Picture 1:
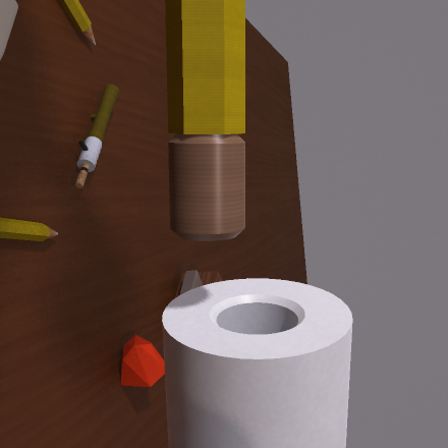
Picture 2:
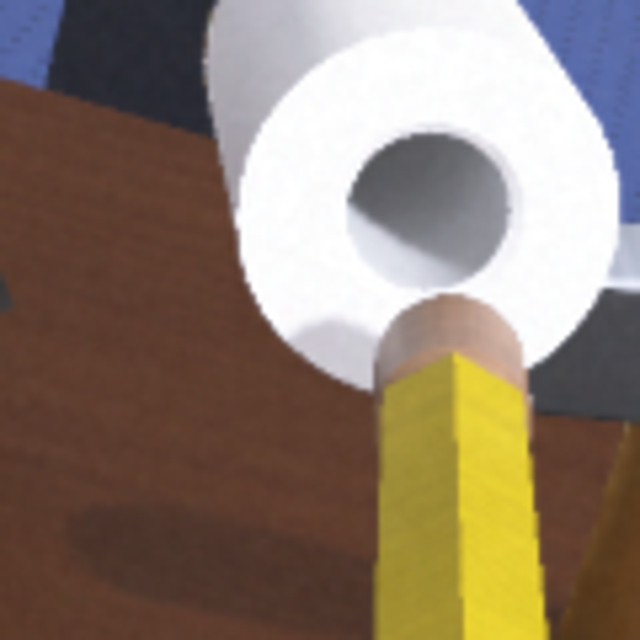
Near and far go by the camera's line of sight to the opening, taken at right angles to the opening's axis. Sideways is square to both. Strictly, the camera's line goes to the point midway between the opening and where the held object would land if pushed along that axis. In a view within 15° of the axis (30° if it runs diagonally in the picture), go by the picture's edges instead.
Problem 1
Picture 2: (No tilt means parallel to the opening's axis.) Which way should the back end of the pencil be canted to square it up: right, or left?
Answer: It should be canted right.
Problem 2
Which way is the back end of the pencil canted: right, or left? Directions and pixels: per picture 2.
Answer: It's canted left.
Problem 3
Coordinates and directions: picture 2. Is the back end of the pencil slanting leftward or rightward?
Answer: It slants leftward.
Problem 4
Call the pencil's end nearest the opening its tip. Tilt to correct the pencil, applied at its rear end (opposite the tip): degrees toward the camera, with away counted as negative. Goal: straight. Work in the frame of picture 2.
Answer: -2.8°
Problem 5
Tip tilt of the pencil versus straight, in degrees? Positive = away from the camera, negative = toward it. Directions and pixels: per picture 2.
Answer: +2.8°
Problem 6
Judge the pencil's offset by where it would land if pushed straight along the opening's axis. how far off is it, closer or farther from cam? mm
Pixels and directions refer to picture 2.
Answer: farther, 5.6 mm
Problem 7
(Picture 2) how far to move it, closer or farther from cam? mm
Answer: closer, 5.6 mm
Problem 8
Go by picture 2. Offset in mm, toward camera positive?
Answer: -5.6 mm
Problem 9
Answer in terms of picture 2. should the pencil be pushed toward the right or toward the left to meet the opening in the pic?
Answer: toward the right
